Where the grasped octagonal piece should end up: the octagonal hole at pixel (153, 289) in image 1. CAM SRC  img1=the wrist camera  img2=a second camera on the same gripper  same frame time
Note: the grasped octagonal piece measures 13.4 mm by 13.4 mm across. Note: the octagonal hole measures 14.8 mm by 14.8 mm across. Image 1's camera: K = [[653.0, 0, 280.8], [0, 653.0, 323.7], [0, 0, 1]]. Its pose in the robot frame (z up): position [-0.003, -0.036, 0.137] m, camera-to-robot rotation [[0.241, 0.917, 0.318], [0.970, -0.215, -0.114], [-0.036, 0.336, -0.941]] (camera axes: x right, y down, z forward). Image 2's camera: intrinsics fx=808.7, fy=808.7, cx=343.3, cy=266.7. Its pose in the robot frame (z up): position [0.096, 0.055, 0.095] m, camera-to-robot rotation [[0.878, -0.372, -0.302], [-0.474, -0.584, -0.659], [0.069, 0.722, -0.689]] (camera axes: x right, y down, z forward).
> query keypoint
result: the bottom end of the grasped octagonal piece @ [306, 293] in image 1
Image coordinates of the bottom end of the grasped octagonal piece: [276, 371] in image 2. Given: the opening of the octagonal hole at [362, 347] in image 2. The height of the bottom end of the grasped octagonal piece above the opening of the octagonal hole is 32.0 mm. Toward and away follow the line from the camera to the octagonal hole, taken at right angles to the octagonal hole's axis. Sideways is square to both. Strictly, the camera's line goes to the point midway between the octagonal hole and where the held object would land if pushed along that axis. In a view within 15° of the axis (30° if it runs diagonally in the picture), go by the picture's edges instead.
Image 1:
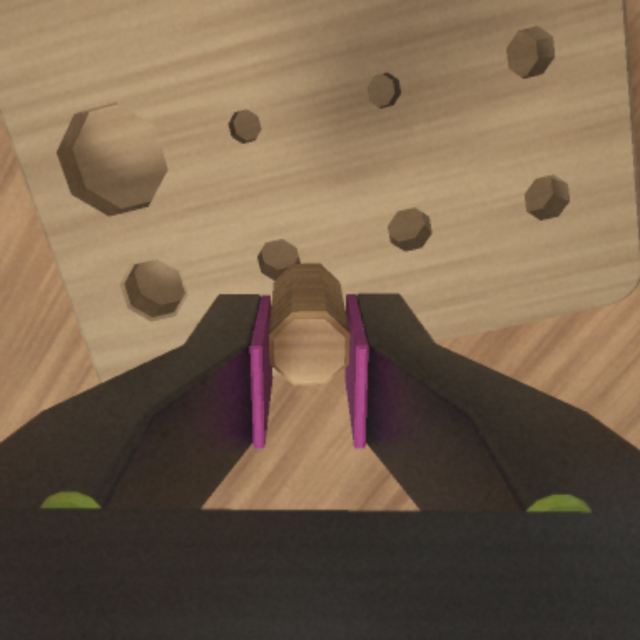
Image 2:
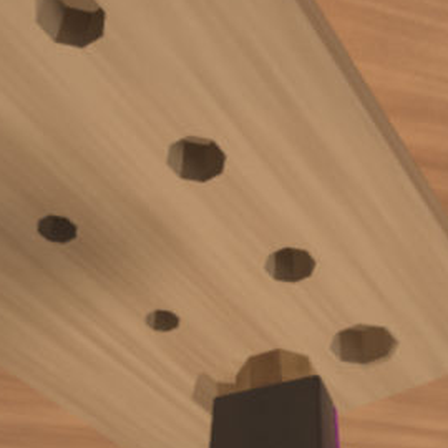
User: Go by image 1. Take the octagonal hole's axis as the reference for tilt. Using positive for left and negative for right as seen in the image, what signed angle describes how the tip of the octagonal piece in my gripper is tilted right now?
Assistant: 2°
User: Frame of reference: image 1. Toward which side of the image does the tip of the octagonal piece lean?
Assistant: Left
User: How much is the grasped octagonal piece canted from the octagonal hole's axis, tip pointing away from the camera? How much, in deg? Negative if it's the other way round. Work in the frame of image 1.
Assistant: -3
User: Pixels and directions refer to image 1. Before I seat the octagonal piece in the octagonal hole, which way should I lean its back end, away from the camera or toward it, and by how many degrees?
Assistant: Toward the camera, by 3 degrees.
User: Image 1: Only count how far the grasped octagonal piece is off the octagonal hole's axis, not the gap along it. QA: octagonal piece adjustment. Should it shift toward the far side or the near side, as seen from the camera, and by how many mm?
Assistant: Far side, 24.0 mm
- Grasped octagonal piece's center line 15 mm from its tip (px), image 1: [308, 321]
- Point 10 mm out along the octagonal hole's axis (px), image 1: [144, 301]
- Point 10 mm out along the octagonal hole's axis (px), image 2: [366, 381]
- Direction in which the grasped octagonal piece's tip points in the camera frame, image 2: [-0.12, -0.70, 0.71]
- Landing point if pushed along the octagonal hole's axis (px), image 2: [274, 244]
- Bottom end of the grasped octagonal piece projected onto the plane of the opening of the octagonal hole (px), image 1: [306, 256]
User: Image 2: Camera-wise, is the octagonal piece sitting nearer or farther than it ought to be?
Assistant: nearer
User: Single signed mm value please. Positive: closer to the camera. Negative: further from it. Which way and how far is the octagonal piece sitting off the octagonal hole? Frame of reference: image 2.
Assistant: 36.1
